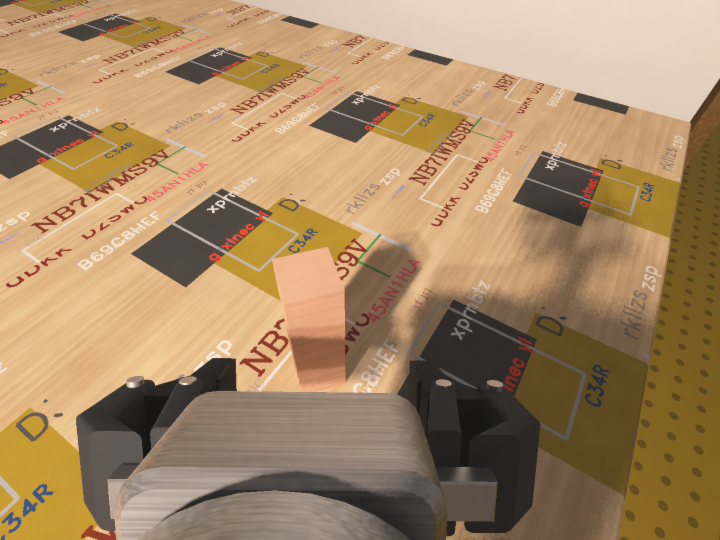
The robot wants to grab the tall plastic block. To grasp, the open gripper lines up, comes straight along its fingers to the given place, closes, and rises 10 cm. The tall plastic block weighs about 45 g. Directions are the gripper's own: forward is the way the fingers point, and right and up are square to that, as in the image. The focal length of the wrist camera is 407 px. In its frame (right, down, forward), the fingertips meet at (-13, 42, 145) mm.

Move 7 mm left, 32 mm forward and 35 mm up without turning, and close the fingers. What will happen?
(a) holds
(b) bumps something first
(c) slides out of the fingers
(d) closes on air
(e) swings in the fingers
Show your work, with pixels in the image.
Open fingertips: (239, 273) and (385, 276)
Their height above the table: 79 mm
Way in: clear.
The fingers overlap it by 17 mm from their tips.
Width at the pads: 29 mm
Once gripped, the pads press on it head-on.
Weight: about 45 g
Center of mass: (313, 329)
The pads can hold that.
Answer: a

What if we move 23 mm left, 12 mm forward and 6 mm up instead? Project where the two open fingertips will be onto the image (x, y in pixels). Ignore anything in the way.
(183, 357) and (343, 359)

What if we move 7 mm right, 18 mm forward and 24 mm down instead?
(268, 424) and (418, 426)
